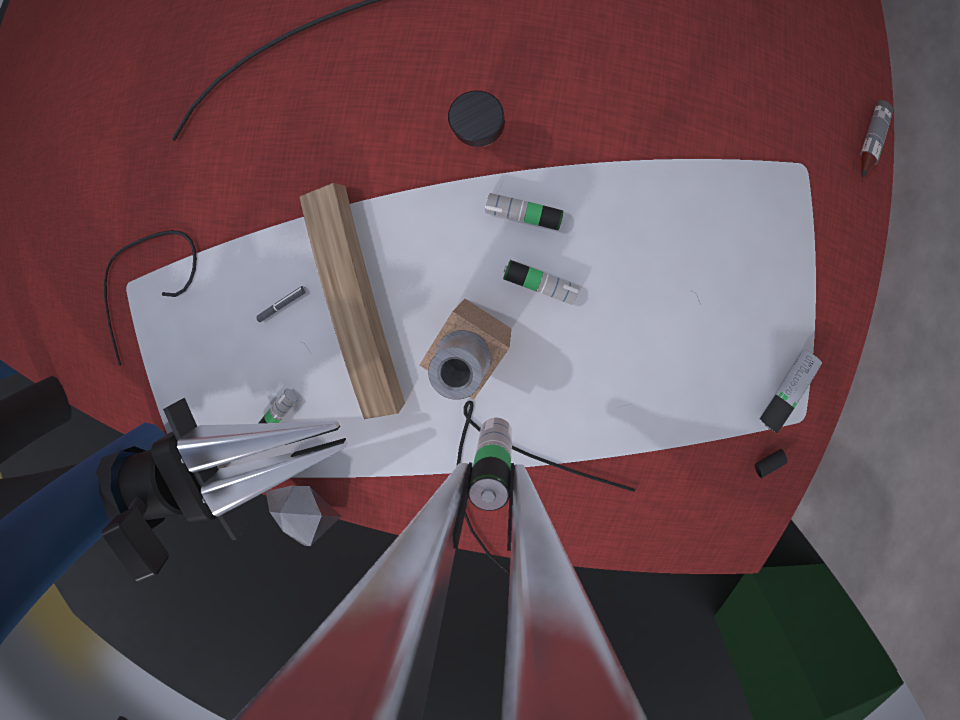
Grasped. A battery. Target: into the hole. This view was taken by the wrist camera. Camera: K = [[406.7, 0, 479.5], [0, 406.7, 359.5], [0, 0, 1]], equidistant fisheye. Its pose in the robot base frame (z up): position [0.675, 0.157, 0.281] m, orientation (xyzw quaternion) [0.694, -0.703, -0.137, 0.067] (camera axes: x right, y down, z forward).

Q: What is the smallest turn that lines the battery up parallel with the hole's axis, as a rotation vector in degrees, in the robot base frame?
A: [0, -1, 0]

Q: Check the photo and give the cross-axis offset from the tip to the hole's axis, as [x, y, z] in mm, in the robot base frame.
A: [16.2, 23.0, 0.0]

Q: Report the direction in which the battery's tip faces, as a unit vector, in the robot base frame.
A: [-0.02, 0.01, -1.00]

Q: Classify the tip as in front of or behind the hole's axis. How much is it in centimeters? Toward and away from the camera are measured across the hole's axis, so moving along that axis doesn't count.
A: behind, 0.9 cm

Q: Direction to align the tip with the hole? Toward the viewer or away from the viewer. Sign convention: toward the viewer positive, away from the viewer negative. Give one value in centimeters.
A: +0.9

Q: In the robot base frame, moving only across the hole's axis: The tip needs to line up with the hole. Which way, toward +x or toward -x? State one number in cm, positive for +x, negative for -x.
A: +1.6

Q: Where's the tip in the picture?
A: (496, 431)

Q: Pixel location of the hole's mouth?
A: (454, 374)

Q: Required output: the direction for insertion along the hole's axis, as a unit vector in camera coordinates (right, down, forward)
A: [0.10, -0.29, 0.95]

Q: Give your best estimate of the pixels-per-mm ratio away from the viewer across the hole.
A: 1.8

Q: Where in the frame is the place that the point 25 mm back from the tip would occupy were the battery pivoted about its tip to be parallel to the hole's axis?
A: (492, 460)

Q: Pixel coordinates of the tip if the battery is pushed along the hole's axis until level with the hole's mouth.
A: (500, 404)
